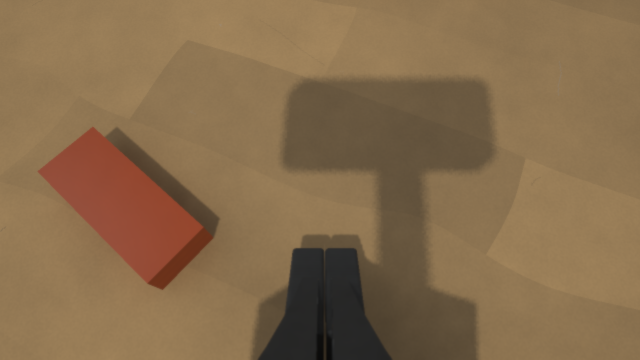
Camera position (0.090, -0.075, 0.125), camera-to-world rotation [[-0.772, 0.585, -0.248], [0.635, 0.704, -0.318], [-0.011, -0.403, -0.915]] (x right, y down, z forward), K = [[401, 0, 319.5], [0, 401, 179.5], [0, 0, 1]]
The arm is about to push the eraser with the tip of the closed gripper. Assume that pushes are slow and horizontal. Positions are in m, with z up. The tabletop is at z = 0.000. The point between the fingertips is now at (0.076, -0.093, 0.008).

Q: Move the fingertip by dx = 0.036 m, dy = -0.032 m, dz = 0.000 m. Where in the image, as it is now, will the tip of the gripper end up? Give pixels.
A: (160, 265)

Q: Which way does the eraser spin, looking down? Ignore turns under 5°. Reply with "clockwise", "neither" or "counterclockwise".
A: clockwise

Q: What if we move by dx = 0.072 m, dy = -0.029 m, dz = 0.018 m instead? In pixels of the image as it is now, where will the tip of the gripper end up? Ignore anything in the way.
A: (0, 357)

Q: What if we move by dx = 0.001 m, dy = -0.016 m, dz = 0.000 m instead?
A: (290, 231)
